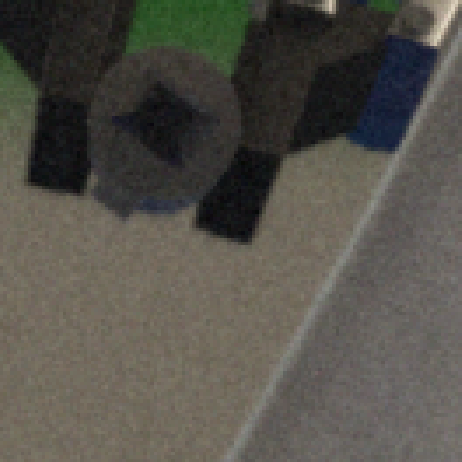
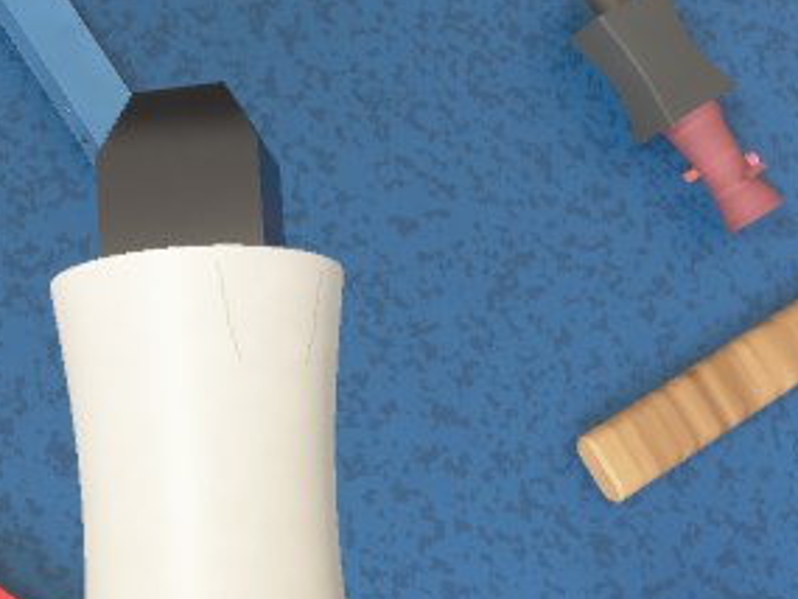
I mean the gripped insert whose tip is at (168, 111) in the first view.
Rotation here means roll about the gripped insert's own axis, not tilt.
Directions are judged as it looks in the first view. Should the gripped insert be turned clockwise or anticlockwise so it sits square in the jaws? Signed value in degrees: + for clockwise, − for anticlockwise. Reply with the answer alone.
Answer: -21

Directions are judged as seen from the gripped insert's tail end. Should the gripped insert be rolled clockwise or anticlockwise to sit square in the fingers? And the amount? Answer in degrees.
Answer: Clockwise, 21°

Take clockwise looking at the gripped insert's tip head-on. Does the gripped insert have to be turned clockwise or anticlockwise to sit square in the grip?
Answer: Anticlockwise
